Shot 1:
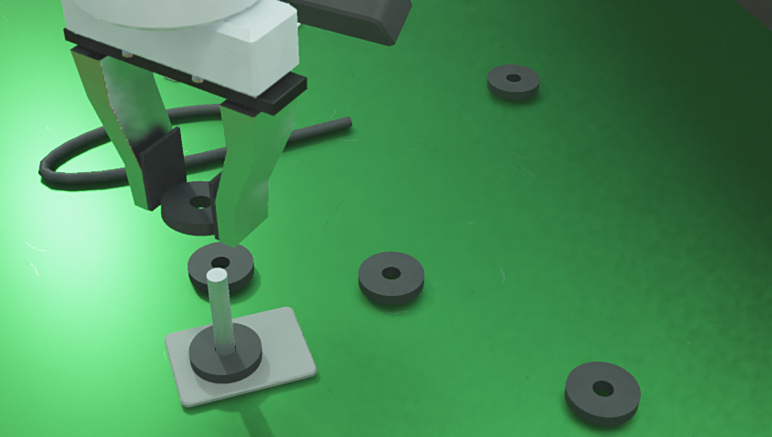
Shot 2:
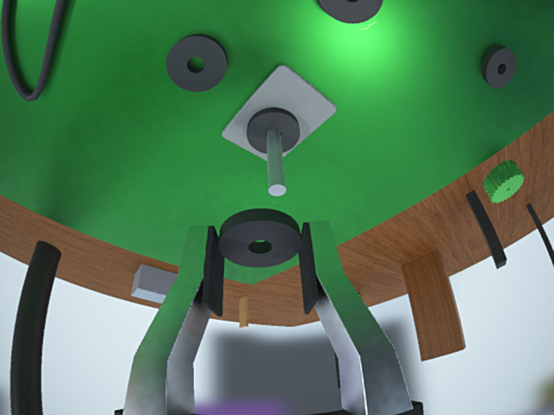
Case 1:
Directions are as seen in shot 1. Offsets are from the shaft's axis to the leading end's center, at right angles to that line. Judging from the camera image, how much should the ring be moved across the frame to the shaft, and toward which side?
3.6 mm toward the right
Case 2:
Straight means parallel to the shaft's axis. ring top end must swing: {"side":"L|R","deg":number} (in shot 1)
{"side":"L","deg":6}
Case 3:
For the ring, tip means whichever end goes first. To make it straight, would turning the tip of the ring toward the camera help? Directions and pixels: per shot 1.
No
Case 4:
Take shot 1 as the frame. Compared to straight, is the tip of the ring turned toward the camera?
Yes
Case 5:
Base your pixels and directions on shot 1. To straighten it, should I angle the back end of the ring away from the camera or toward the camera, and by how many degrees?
Toward the camera, 4 degrees
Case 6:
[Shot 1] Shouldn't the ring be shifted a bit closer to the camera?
Yes
